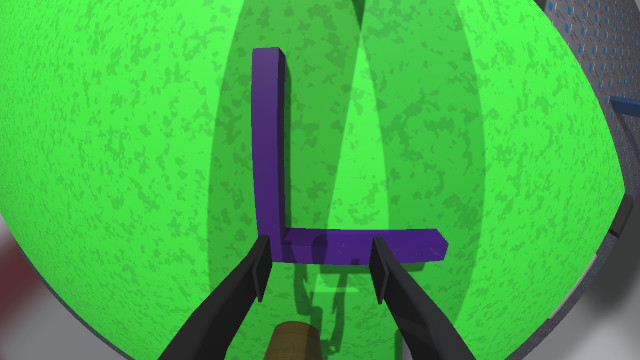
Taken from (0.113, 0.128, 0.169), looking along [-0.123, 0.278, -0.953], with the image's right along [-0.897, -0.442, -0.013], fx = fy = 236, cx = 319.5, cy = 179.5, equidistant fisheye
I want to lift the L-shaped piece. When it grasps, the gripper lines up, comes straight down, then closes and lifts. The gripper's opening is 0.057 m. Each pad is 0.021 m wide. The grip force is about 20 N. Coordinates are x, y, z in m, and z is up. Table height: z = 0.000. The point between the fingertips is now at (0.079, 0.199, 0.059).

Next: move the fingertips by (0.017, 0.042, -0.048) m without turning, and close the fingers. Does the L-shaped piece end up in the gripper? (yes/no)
no

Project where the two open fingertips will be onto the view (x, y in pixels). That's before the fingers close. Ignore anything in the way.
(246, 244) and (314, 248)

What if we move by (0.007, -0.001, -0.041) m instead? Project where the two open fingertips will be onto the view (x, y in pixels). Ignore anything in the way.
(274, 213) and (353, 214)

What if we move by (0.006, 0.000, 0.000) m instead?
(261, 246) and (361, 248)
